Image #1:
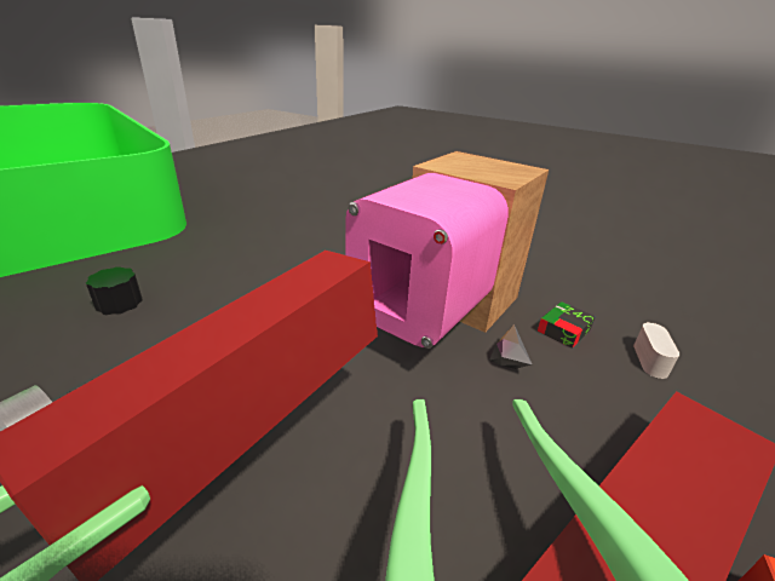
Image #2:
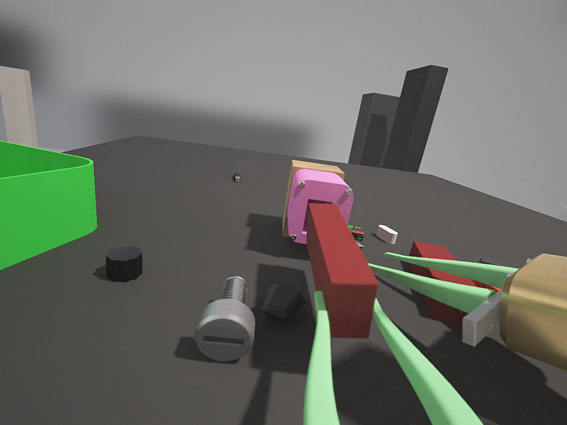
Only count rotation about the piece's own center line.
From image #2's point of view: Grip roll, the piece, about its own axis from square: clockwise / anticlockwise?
Clockwise

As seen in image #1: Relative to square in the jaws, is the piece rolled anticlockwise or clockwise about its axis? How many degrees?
2 degrees clockwise

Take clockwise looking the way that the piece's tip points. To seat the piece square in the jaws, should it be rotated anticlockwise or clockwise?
Anticlockwise
